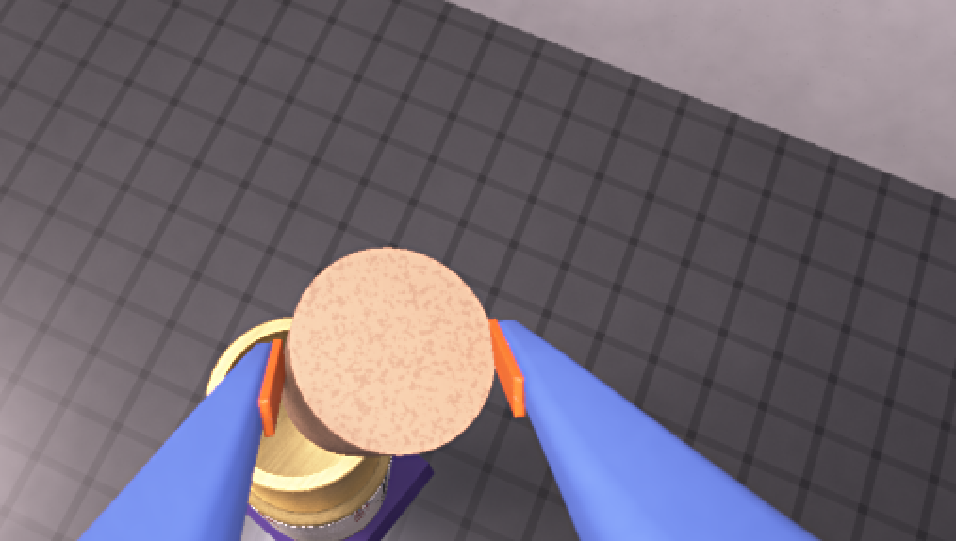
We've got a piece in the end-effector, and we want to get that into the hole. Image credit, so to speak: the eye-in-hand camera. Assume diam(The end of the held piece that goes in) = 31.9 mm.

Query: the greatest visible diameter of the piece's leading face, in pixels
148 px
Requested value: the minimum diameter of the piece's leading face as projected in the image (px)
140 px
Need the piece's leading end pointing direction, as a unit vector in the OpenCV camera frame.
[-0.15, 0.25, 0.95]
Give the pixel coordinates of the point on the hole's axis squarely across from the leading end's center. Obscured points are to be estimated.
(288,385)
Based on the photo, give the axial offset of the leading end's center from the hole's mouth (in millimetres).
12 mm
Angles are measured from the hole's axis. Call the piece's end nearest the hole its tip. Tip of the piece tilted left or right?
Left
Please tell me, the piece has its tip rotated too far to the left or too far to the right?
Too far to the left.
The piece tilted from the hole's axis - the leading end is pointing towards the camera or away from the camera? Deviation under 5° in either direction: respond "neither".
away
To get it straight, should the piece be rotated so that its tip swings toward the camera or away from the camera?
Toward the camera
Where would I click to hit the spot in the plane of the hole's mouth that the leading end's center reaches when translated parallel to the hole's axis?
(353,397)
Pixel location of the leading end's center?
(352,381)
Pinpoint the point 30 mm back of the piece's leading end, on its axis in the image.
(392,349)
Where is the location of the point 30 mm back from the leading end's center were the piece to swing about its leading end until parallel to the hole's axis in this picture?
(348,329)
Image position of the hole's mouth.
(294,400)
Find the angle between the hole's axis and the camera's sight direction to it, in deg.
16°
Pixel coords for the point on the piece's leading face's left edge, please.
(280,395)
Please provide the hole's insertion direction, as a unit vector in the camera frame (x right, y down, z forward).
[0.08, 0.36, 0.93]
